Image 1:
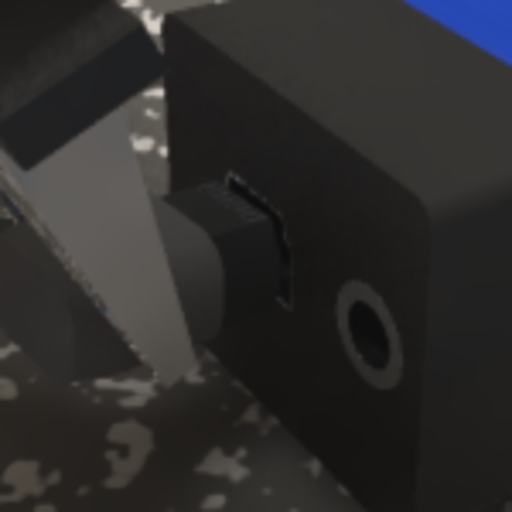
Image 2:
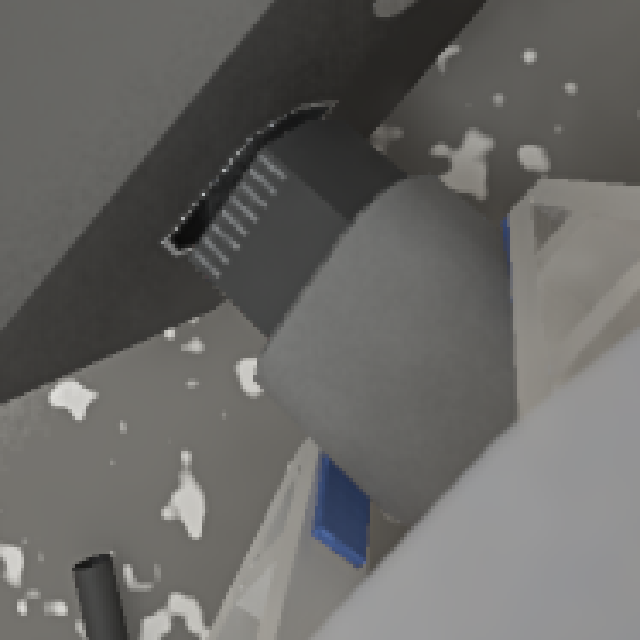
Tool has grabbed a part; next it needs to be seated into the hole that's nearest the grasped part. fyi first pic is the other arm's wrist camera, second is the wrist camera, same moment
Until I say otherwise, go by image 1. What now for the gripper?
Swing the part's rear end 8 degrees further from the camera, pivoting on its tip. Then slide it straight in.
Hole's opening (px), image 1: (255, 236)
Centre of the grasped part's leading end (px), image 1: (241, 239)
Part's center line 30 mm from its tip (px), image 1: (69, 296)
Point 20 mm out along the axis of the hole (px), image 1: (137, 274)
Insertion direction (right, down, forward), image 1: [0.80, -0.30, 0.52]
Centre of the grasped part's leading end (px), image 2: (259, 196)
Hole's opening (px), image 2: (244, 179)
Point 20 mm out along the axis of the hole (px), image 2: (377, 321)
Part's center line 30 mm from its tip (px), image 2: (478, 397)
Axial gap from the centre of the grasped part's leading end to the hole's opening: 2 mm
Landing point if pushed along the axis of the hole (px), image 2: (243, 179)
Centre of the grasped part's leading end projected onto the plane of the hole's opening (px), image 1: (255, 235)
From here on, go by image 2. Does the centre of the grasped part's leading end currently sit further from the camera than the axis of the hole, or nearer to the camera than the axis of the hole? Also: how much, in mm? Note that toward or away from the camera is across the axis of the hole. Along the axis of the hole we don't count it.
0 mm
